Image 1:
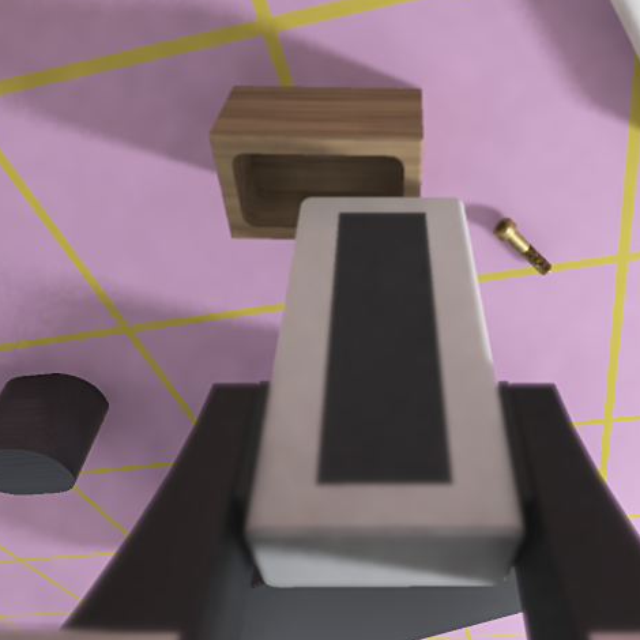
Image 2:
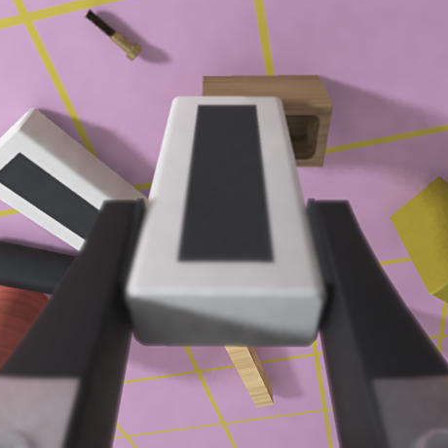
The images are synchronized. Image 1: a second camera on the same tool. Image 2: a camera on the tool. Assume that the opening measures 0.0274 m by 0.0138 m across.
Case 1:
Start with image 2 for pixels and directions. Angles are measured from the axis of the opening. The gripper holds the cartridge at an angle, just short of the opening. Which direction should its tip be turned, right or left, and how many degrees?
Left, 2 degrees

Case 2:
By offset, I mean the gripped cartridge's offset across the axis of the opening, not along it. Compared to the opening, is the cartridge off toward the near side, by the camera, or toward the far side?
Toward the near side, 7.8 mm.

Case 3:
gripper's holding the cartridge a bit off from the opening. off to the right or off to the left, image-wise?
to the left

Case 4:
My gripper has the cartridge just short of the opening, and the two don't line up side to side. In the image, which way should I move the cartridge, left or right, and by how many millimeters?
Right, 9.1 mm
